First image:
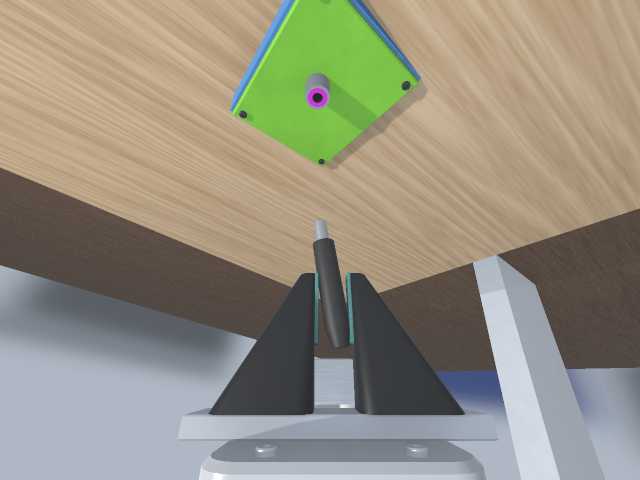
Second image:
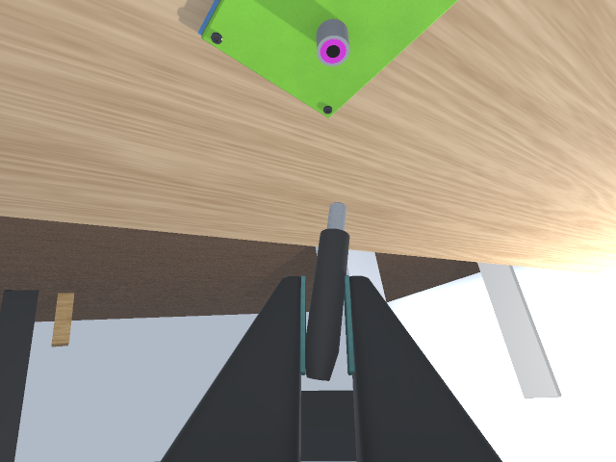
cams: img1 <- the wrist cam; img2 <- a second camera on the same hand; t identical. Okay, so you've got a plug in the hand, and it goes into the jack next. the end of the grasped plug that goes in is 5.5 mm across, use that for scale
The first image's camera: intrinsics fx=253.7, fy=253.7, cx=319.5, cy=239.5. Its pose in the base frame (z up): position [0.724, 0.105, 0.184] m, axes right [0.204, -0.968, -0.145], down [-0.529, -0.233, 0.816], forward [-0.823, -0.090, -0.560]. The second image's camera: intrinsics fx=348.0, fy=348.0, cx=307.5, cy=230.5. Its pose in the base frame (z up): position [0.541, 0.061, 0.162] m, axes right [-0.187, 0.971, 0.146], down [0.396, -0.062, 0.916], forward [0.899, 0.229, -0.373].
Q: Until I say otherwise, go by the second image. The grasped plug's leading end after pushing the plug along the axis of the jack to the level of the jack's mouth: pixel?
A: (330, 45)
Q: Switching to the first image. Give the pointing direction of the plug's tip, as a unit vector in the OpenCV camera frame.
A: [-0.14, -0.87, 0.48]
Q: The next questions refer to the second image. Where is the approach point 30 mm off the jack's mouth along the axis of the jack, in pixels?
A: (335, 98)
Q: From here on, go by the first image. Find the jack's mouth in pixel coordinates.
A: (317, 97)
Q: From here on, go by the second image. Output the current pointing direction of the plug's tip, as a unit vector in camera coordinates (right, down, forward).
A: [0.14, -0.88, 0.46]
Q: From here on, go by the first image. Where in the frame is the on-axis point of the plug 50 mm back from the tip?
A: (339, 342)
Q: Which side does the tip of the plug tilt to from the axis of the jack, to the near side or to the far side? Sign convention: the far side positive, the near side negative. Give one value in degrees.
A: 1
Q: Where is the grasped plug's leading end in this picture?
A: (319, 221)
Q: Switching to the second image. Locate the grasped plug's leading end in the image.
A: (338, 205)
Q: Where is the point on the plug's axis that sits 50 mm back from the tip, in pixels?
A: (318, 371)
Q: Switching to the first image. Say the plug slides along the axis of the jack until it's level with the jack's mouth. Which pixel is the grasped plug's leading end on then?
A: (319, 102)
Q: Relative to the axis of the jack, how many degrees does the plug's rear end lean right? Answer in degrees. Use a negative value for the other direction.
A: 8
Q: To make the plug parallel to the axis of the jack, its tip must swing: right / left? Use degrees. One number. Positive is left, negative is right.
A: -8
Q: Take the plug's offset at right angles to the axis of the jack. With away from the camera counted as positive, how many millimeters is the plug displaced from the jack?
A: 2.9 mm
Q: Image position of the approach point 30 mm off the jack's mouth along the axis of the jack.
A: (317, 133)
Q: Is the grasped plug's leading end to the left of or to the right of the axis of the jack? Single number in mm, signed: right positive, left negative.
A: 1.3
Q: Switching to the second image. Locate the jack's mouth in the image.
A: (333, 51)
